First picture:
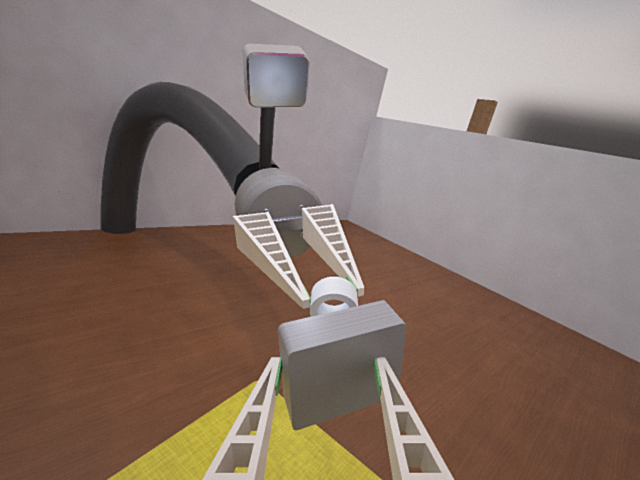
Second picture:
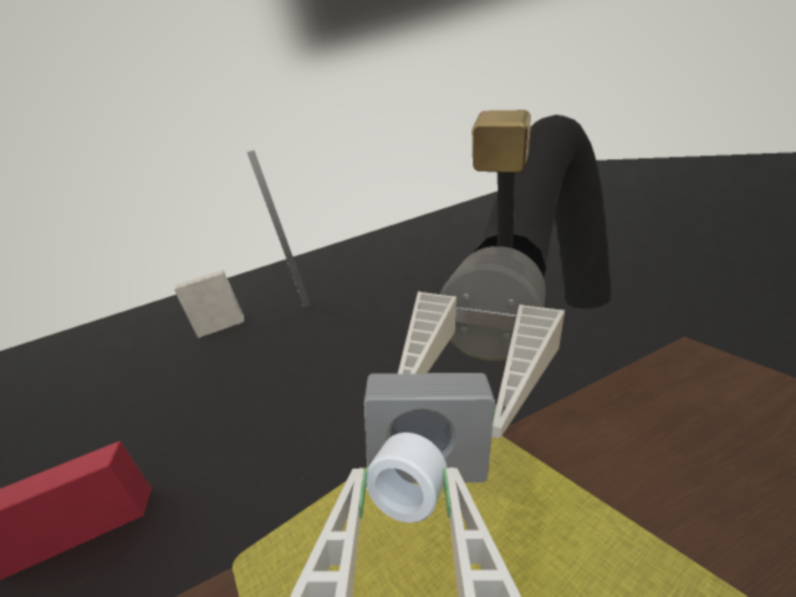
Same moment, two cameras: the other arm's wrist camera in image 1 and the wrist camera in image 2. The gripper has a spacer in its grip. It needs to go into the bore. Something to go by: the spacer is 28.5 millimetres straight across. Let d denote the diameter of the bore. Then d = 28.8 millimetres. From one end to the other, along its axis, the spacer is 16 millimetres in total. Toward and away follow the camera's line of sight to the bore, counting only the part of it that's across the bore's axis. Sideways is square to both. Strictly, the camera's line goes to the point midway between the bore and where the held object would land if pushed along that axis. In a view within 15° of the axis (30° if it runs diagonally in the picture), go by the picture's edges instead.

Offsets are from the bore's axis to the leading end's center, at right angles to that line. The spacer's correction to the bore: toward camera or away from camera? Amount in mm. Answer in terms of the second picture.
Away from camera, 4.4 mm.
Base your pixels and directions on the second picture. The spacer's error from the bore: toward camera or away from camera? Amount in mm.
Toward camera, 4.4 mm.
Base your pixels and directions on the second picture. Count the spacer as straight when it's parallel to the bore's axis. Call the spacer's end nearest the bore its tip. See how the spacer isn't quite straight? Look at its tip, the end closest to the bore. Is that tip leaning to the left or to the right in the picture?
Right
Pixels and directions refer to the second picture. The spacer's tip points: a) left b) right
b
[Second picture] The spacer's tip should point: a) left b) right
a
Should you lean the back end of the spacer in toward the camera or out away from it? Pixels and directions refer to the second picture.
away
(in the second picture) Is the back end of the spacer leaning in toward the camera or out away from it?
toward
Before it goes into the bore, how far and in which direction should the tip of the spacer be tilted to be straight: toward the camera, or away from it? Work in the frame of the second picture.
7.4° toward the camera
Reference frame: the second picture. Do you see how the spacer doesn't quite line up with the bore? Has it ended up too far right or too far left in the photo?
It's ended up too far left.
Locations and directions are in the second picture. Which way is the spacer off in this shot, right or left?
It's off to the left.
